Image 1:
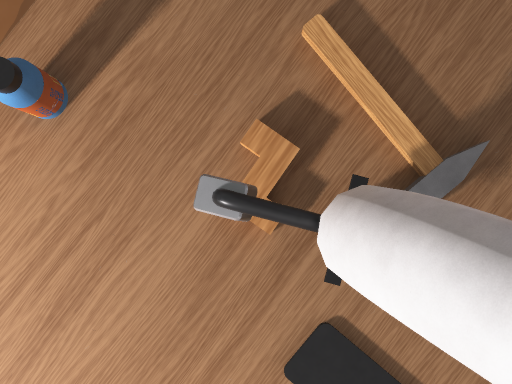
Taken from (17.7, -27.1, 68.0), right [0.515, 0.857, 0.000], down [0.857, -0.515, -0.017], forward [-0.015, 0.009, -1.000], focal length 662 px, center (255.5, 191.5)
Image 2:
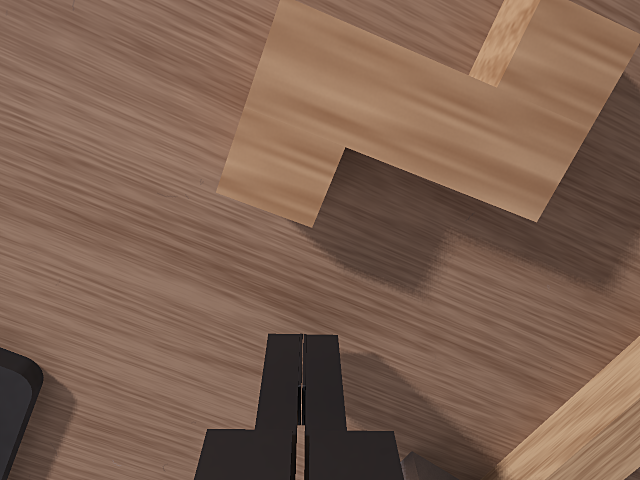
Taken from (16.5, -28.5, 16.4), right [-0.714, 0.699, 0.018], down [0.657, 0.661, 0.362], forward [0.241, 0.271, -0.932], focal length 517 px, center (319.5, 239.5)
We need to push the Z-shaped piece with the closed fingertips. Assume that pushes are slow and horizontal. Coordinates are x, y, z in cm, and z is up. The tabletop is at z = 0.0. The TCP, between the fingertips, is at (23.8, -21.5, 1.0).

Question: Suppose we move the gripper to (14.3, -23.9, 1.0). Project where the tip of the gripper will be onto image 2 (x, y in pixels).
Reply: (475, 104)

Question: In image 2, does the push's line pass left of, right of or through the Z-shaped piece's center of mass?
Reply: Right of it

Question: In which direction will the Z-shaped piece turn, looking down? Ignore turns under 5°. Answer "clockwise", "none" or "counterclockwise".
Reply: counterclockwise

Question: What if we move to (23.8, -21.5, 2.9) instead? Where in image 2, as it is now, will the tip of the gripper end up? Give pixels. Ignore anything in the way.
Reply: (302, 384)
